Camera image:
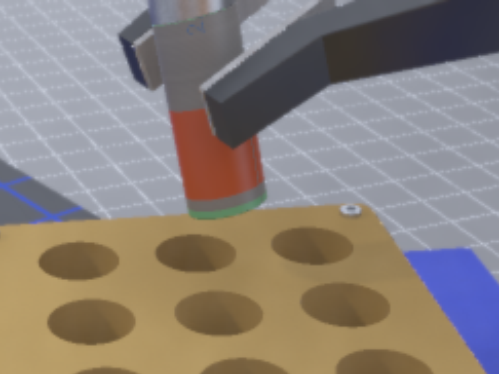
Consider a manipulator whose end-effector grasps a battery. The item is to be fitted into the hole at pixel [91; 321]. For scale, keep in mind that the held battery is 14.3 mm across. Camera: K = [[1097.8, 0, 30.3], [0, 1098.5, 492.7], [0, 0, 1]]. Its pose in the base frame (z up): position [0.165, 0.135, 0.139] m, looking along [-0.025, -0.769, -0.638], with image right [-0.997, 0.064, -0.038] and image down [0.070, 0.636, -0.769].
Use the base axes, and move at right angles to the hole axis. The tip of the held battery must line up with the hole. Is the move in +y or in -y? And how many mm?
+y, 14.9 mm

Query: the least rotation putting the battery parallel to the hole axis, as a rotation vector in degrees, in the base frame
[-11, -12, 0]

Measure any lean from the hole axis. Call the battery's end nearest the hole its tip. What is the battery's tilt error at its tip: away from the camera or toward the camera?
The tip is off by 9° toward the camera.

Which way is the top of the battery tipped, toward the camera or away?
away

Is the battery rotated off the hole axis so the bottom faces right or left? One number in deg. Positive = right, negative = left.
14

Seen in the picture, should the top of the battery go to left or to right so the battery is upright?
right

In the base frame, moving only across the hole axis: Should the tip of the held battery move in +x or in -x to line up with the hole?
+x

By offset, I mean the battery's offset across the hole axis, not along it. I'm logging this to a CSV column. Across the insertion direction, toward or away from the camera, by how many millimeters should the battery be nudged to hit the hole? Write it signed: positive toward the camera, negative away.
19.2

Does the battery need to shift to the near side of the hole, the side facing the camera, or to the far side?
near

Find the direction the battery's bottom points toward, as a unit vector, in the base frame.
[-0.21, 0.20, -0.96]

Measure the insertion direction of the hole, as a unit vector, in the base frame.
[0.00, 0.00, -1.00]
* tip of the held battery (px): (227, 206)
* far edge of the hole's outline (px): (94, 299)
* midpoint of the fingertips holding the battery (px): (173, 90)
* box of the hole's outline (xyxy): [47, 299, 135, 344]
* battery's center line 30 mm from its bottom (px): (197, 34)
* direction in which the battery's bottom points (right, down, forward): [0.26, 0.85, 0.47]
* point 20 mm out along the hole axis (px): (91, 216)
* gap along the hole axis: 13.0 mm
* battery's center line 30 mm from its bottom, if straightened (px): (242, 35)
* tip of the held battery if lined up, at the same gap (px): (91, 254)
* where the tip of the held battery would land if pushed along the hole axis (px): (222, 271)
